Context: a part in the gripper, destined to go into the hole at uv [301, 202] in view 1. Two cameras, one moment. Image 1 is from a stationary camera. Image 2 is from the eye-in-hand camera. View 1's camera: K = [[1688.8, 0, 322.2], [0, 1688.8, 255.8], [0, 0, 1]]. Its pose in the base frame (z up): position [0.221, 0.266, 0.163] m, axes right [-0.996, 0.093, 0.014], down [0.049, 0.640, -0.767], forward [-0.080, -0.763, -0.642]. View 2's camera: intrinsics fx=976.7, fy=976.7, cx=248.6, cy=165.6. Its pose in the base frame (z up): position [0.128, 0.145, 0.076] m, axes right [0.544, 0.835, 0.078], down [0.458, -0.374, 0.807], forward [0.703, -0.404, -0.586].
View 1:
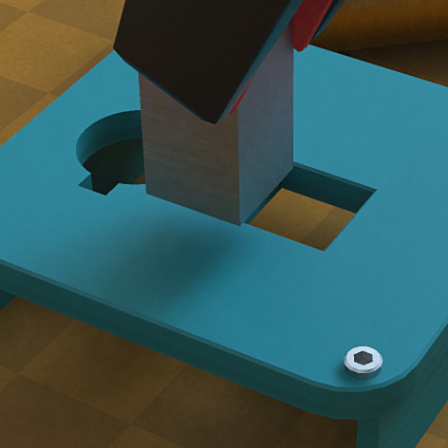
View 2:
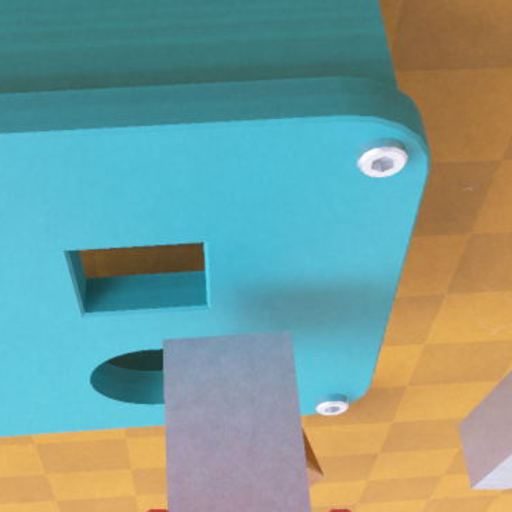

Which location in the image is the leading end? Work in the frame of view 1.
(220, 180)
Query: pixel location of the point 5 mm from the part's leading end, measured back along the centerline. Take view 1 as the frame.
(219, 150)
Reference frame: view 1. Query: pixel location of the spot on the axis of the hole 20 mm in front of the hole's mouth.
(302, 80)
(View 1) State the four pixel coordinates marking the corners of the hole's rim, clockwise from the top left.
(281, 159), (373, 190), (323, 249), (228, 215)
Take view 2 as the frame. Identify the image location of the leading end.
(228, 362)
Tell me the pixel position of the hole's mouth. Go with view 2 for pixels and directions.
(141, 281)
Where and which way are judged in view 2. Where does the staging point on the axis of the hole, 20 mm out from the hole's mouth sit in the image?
(144, 455)
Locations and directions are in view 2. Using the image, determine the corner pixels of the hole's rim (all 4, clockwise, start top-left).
(67, 252), (204, 244), (207, 307), (84, 315)
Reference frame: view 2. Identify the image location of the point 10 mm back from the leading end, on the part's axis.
(234, 447)
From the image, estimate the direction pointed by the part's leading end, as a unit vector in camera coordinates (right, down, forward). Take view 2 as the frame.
[-0.08, -0.81, 0.59]
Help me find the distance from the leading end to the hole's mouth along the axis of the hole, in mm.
7
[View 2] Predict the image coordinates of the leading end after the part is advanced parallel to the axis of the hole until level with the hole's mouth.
(224, 306)
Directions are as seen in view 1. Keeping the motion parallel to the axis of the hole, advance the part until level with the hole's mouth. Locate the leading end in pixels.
(221, 223)
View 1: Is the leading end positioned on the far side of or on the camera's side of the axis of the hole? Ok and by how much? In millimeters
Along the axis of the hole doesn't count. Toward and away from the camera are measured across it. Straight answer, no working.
4 mm to the camera's side
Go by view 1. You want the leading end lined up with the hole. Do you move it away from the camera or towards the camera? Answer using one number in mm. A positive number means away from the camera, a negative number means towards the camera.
4
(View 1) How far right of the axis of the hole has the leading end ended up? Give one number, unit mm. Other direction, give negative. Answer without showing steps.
-11
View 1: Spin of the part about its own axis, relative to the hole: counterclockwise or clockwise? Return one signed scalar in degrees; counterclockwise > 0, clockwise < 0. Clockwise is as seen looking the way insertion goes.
1
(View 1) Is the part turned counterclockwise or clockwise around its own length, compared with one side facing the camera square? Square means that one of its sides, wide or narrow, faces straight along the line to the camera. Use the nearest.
clockwise
